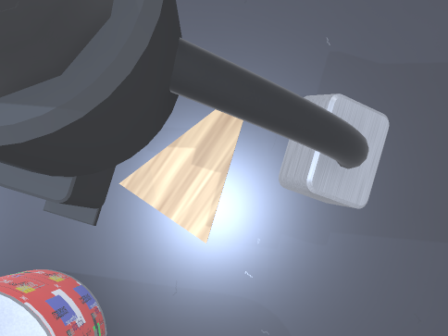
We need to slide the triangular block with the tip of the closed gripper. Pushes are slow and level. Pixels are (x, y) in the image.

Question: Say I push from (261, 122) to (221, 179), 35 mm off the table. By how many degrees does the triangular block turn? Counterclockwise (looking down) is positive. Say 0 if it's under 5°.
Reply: 0
